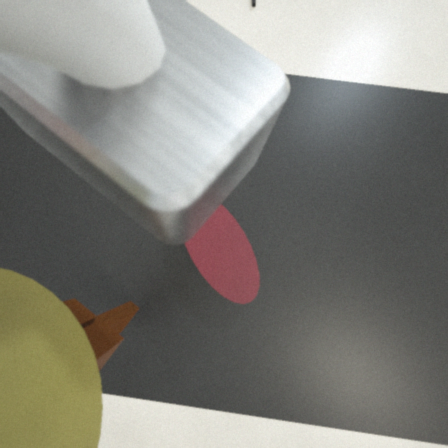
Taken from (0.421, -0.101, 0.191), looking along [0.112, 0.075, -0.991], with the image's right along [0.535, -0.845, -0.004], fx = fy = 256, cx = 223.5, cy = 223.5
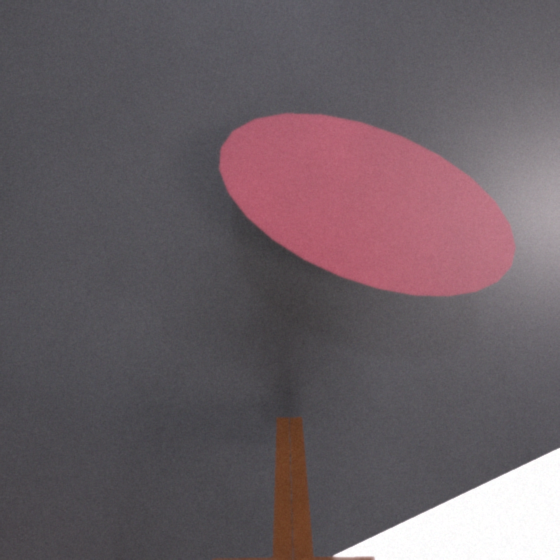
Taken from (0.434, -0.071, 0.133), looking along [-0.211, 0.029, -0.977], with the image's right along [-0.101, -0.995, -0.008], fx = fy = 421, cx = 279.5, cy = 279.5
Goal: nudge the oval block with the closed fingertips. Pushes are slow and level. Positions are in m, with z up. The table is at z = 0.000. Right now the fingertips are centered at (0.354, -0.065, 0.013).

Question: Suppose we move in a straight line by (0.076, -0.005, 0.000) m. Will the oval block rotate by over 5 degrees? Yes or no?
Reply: Yes
